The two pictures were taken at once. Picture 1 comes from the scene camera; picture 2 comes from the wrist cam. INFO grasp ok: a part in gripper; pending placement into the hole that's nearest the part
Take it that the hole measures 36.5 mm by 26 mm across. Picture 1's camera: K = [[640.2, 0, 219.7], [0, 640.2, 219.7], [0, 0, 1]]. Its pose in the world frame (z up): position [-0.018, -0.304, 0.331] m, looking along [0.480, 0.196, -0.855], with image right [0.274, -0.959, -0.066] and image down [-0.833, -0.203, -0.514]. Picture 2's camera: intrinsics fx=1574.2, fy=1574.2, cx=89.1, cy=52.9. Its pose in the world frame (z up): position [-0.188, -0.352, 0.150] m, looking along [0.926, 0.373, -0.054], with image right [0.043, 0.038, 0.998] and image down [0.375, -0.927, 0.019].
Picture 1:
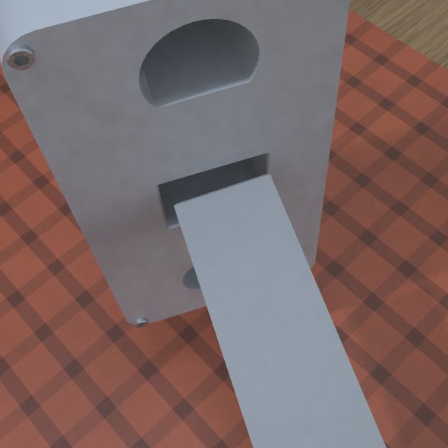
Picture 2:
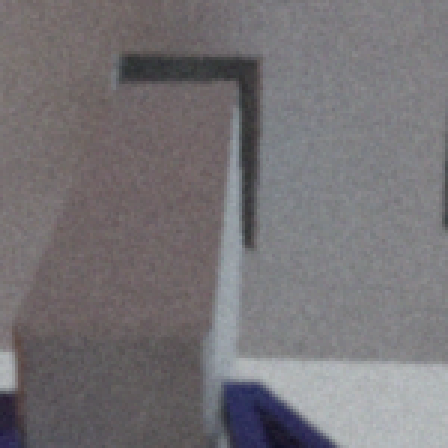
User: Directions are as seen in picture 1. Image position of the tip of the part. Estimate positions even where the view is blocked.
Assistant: (224, 203)

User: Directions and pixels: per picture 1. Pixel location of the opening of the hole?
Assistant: (216, 192)

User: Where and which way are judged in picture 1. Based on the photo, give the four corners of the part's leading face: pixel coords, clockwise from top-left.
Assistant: (176, 203), (265, 174), (267, 202), (185, 230)

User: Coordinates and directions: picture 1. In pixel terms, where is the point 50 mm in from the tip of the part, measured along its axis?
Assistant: (275, 341)

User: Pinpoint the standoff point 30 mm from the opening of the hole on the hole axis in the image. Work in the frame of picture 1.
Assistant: (244, 268)

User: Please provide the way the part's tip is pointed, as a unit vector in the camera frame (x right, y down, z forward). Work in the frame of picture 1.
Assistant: [-0.30, -0.83, 0.46]

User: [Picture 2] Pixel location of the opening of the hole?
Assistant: (185, 153)

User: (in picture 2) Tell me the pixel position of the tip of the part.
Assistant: (180, 166)

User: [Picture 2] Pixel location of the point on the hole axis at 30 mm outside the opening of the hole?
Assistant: (186, 199)

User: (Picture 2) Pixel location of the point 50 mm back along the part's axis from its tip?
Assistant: (162, 253)

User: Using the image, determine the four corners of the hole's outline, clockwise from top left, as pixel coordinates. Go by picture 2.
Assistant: (117, 55), (258, 58), (252, 248), (115, 245)

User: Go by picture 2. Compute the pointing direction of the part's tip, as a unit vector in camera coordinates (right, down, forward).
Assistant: [0.11, -0.20, 0.97]

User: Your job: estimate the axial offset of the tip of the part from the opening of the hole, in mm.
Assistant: 4 mm

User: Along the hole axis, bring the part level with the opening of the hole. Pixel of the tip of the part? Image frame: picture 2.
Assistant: (180, 160)

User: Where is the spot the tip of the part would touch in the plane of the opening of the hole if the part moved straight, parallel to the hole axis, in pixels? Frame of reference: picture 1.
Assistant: (220, 193)

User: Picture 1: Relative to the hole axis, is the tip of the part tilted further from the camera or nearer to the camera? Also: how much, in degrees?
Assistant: Nearer, 3.2°

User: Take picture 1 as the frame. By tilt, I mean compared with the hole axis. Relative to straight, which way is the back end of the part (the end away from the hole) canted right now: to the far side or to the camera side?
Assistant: Far side

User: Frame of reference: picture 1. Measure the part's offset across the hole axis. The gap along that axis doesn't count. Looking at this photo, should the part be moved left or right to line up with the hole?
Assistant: It should be moved left.

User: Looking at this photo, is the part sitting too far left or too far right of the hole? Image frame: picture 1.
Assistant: It's sitting too far right.

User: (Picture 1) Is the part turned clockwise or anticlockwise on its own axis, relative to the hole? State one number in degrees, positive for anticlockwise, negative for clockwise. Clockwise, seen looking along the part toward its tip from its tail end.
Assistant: 2.9

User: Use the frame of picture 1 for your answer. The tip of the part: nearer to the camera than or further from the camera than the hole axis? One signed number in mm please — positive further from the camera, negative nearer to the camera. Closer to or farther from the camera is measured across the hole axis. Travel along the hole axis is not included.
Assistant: 1

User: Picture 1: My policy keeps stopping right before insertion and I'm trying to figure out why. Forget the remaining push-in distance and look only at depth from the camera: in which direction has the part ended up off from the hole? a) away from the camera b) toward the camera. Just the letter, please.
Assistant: a

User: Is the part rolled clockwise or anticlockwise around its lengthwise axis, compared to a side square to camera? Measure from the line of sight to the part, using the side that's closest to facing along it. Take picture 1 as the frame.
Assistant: Clockwise

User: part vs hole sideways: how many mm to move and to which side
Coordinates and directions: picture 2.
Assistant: 1 mm, right

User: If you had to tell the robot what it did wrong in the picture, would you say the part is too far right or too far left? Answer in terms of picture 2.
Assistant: I'd say it's too far left.
